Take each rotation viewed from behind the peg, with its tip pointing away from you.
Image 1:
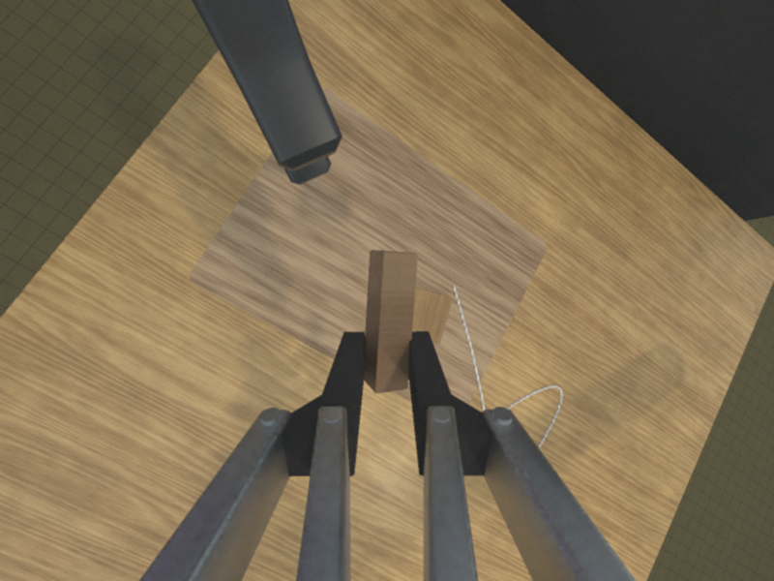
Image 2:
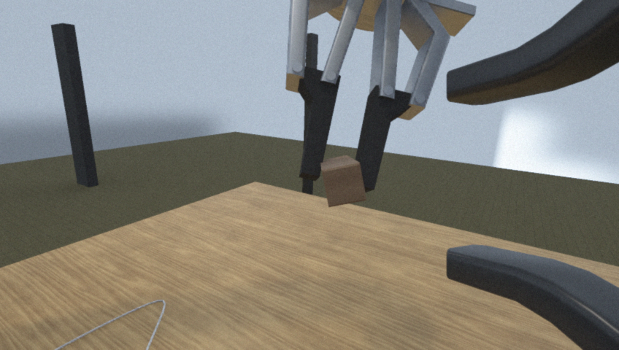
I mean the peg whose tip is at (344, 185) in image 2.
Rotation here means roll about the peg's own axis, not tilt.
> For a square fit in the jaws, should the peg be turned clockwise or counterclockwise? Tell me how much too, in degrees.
25° counterclockwise

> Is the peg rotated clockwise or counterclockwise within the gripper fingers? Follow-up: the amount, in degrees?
25° clockwise
